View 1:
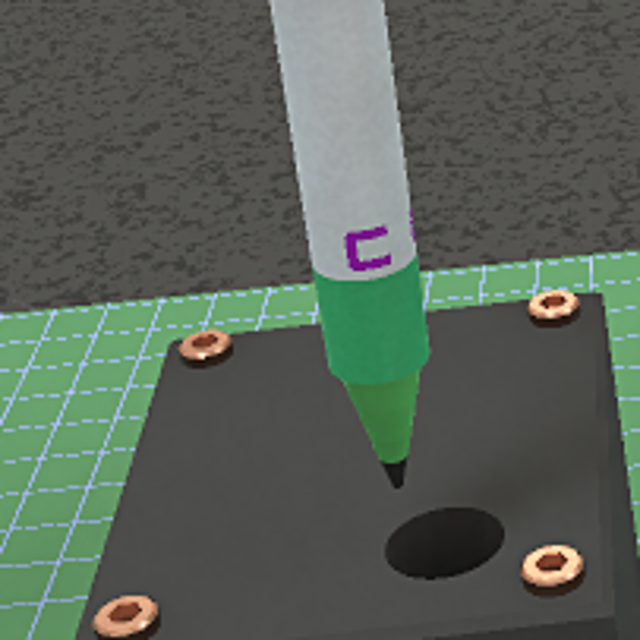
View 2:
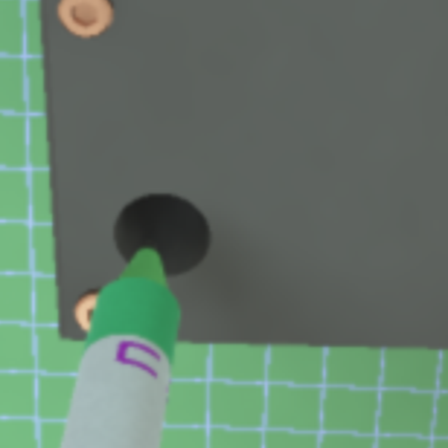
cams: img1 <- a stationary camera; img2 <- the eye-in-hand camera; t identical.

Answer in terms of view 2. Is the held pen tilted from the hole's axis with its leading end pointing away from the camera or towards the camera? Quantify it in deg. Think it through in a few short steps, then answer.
If it were straight, the held pen would be seen about 30° from end-on
It's seen about 33° from end-on
Its back end leans 33 - 30 = 3° away from the camera, so its leading end points towards the camera
Answer: Towards, 3 deg
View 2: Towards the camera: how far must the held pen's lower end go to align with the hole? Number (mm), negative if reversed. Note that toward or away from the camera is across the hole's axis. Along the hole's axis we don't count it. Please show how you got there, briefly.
View 2: leading end at [150, 242], hole at [162, 235]
View 1: leading end at [397, 486], hole at [444, 542]
Let g be the gap along the axis, d the offset away from view 2's camera, and s the offset to the right in view 2
s ≈ -1.1 mm
In view 2 it looks 1.0 mm out along the axis: 0.5 g + 0.87 d = 1.0
In view 1 it looks 6.1 mm out along the axis: 0.82 g - 0.2 d + 0.54 s = 6.1
Solving: g = 7.4 mm, d = -3.1 mm
Answer: -3.1
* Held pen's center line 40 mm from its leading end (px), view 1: [341, 100]
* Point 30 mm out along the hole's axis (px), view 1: [392, 272]
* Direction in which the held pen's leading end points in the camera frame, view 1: [0.04, 0.88, 0.48]
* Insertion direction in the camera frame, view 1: [0.09, 0.87, 0.48]
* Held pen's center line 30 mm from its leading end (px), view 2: [119, 401]
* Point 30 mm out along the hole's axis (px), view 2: [134, 375]
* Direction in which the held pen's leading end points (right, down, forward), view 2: [-0.02, -0.52, 0.86]
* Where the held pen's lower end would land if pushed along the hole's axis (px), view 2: [157, 211]
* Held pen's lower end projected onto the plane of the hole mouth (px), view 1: [410, 549]
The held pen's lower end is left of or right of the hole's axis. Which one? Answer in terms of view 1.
Left
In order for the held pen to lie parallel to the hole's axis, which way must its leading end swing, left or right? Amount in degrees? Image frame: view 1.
Right, 3 deg
